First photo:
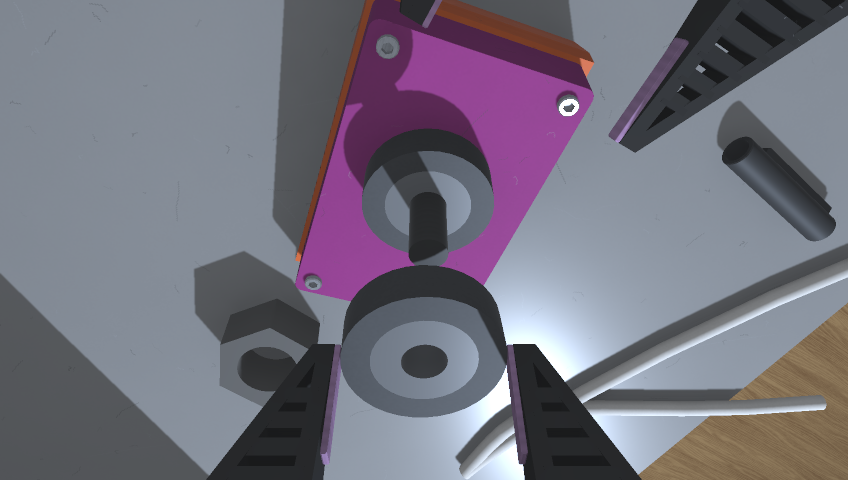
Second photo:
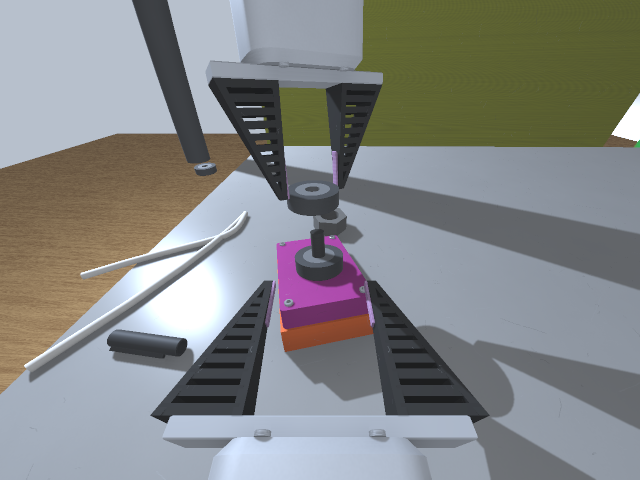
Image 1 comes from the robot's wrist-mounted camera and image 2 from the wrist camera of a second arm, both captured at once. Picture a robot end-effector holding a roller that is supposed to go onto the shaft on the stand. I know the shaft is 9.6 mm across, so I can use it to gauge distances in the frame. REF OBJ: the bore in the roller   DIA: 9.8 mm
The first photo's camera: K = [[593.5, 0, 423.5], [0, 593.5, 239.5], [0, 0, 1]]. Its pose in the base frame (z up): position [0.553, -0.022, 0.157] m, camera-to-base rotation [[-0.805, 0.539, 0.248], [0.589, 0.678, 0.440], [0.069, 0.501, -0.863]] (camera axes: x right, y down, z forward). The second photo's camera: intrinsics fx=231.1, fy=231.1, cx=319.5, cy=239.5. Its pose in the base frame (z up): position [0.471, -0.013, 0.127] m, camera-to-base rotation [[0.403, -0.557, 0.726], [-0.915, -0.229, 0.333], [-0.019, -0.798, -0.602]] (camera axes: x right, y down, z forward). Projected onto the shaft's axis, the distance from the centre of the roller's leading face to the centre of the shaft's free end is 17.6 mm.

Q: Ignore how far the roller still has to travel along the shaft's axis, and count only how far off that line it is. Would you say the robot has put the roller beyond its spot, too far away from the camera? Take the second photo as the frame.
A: Yes
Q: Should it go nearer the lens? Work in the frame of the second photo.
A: Yes
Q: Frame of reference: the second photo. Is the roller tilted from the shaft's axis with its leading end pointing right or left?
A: left
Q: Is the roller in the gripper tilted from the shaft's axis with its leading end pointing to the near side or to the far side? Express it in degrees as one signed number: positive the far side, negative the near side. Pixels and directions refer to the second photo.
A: +8
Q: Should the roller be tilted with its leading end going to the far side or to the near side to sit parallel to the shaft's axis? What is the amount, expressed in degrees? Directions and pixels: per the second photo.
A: near side, 8 degrees
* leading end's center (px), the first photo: (422, 325)
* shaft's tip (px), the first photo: (428, 254)
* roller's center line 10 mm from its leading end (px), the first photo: (424, 357)
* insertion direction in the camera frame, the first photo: [0.00, -0.67, 0.75]
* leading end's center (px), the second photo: (313, 204)
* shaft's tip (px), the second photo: (317, 231)
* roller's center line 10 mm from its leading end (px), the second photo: (312, 190)
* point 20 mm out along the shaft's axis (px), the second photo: (315, 203)
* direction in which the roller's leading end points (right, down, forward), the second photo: [0.03, 0.84, 0.54]
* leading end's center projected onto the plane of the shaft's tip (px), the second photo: (315, 228)
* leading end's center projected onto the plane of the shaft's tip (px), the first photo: (422, 270)
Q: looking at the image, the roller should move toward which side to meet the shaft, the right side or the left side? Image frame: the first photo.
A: the right side
